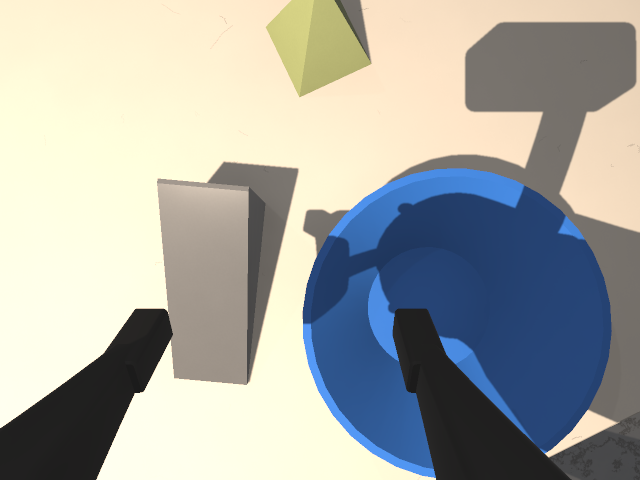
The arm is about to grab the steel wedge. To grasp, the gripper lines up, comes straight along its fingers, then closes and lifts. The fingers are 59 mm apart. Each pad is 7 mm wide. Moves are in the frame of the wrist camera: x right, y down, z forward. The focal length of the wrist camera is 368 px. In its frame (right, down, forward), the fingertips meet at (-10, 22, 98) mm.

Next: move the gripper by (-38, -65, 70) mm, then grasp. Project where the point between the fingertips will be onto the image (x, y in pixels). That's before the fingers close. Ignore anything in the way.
(213, 145)

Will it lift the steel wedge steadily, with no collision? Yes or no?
No

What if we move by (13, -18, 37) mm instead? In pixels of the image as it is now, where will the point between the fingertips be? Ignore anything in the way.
(328, 249)

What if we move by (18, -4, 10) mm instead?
(347, 299)

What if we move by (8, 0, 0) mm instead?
(313, 322)

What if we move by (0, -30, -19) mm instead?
(272, 200)

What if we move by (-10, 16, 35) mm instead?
(264, 344)

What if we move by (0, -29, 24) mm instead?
(289, 217)

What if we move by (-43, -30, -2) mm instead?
(115, 208)

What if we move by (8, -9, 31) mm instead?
(314, 275)
